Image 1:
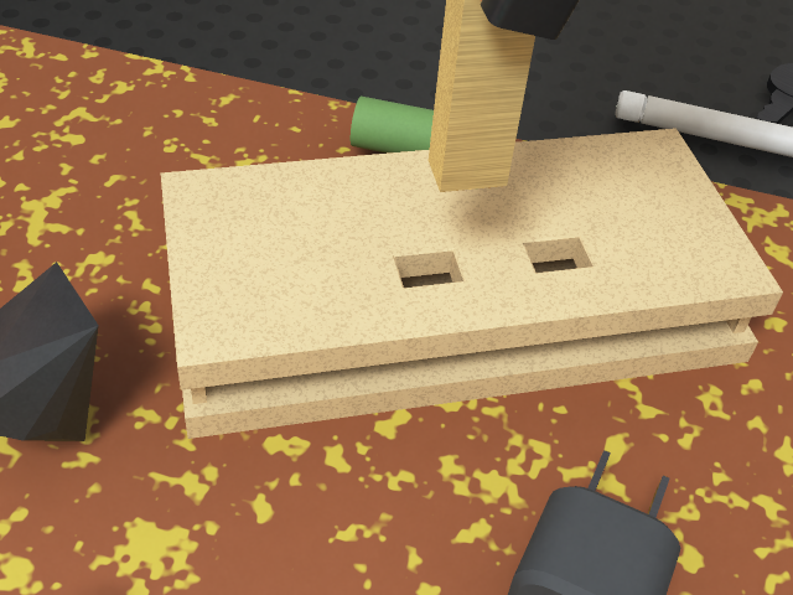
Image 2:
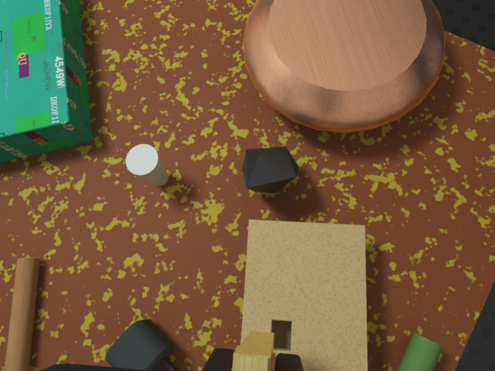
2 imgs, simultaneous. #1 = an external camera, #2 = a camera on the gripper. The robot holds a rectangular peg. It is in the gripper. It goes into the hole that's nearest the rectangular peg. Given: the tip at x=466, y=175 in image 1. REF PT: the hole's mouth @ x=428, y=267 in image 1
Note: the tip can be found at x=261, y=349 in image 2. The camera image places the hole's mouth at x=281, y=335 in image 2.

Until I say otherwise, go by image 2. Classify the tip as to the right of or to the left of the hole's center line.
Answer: Left

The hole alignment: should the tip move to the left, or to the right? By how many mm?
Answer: Right, 8.3 mm

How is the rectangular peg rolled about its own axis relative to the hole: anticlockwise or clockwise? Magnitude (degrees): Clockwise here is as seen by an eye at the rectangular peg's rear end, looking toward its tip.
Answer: 0.0 degrees

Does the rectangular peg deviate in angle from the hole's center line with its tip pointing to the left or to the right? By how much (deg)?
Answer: 0.0 degrees

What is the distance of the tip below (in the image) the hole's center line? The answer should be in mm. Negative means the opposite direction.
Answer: 2.2
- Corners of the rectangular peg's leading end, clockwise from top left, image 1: x=432, y=165, x=490, y=159, x=502, y=186, x=442, y=192
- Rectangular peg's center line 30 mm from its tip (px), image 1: x=486, y=45
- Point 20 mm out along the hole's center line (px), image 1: x=437, y=202
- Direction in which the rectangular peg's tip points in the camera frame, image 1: [-0.06, 0.69, 0.72]
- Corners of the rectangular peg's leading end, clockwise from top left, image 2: x=252, y=332, x=272, y=334, x=271, y=366, x=250, y=364
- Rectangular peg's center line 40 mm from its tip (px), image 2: x=255, y=366
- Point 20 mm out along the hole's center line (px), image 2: x=281, y=340
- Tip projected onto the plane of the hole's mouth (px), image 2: x=264, y=340
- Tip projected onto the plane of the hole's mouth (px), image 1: x=449, y=292
